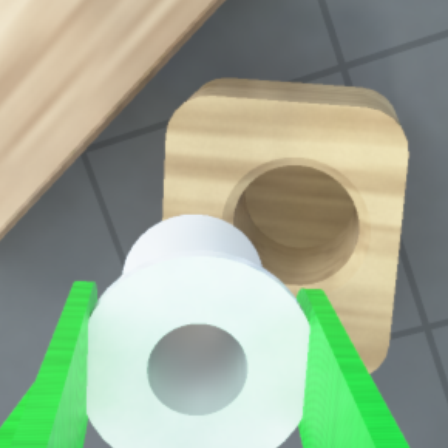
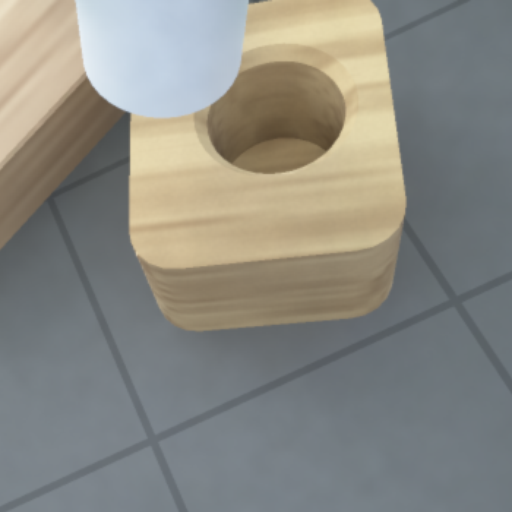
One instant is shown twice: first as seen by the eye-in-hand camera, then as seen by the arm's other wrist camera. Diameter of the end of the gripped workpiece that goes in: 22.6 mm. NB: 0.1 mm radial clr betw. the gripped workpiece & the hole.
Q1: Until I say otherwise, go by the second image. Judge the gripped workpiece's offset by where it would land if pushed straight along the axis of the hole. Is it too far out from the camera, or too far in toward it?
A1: Too far in toward the camera, 2.4 mm.
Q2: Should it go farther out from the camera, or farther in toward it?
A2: Farther out from the camera, 2.4 mm.
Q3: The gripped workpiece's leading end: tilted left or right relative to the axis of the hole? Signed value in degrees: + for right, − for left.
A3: -11.0
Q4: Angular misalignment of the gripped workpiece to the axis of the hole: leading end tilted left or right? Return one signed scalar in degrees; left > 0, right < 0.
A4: 11.0
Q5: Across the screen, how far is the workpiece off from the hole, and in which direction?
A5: 15.5 mm to the left
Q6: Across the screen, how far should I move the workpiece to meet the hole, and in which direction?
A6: 15.5 mm to the right
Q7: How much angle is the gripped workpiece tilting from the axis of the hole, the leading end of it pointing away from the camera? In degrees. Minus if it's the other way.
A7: 1.3
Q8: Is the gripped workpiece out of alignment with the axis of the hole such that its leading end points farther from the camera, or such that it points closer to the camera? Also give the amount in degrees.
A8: Farther, 1.3°
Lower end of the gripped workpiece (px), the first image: (193, 281)
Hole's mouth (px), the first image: (295, 229)
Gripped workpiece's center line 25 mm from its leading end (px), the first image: (197, 359)
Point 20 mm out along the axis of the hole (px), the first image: (288, 271)
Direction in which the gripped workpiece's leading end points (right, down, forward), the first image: [-0.05, -0.21, 0.98]
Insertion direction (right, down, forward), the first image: [0.14, -0.19, 0.97]
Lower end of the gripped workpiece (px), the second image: (162, 53)
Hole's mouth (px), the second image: (274, 107)
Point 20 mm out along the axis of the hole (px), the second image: (266, 9)
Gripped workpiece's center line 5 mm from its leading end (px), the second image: (162, 25)
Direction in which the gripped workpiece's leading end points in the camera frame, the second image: [0.00, 0.35, 0.94]
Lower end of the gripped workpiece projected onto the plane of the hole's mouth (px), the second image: (183, 139)
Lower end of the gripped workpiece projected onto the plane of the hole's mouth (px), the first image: (210, 242)
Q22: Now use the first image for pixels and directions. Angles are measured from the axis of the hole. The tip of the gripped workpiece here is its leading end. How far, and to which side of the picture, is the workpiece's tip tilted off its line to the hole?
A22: 10.8° to the left
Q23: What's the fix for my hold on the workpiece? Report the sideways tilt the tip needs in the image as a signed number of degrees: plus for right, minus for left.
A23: 10.8°
